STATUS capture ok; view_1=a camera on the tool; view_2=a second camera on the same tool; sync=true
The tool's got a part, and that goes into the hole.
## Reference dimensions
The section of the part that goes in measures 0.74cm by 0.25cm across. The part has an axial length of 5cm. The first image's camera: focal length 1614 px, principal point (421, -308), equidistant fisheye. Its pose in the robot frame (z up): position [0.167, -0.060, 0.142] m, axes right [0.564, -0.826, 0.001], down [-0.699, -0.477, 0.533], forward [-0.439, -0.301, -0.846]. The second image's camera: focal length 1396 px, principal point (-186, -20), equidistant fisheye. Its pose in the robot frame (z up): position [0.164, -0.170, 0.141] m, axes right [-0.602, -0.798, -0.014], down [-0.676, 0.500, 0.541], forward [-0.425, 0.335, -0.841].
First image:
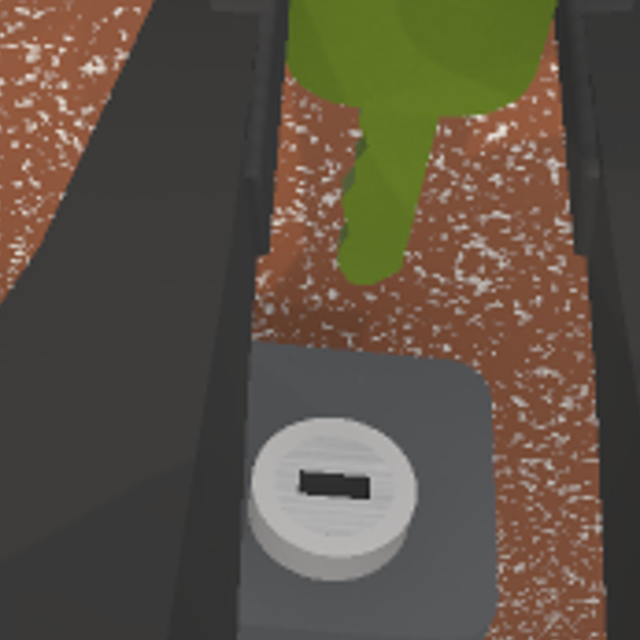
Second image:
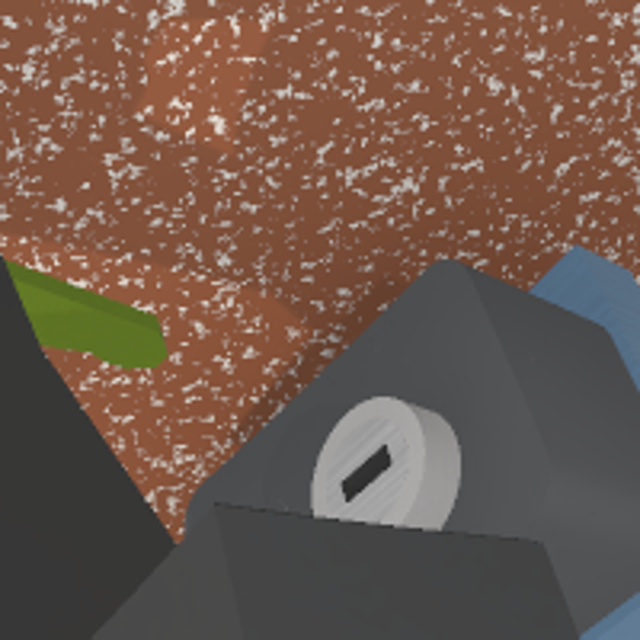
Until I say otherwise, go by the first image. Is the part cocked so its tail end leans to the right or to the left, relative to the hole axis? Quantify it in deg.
0 degrees
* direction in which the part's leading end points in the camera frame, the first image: [-0.16, 0.83, 0.53]
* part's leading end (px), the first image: (360, 274)
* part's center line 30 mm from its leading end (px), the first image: (404, 78)
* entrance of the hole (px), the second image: (366, 473)
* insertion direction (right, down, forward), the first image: [-0.15, 0.84, 0.53]
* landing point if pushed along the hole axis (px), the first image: (330, 415)
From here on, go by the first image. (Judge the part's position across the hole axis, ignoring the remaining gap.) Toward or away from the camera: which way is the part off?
Away from the camera
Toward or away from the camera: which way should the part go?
Toward the camera
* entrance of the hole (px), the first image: (334, 485)
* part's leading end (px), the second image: (160, 352)
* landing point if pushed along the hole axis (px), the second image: (342, 415)
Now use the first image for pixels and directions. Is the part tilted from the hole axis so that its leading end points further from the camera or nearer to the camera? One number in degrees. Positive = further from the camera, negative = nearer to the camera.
0
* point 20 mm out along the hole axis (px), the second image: (236, 433)
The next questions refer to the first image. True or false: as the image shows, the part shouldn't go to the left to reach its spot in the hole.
True
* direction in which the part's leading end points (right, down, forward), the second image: [0.89, 0.39, 0.25]
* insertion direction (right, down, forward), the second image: [0.89, 0.39, 0.24]
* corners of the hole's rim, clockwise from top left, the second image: (340, 483), (386, 442), (393, 464), (346, 504)
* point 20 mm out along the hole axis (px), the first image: (356, 392)
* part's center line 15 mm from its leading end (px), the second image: (48, 312)
